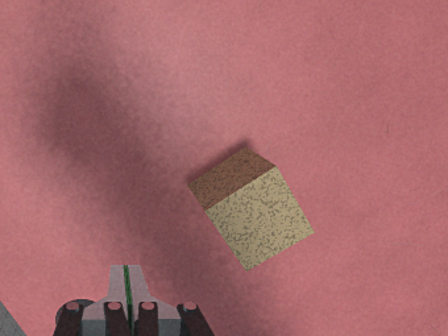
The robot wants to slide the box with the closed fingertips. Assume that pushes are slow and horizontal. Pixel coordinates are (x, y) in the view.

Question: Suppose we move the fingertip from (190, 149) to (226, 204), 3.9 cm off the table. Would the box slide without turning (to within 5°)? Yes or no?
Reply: No
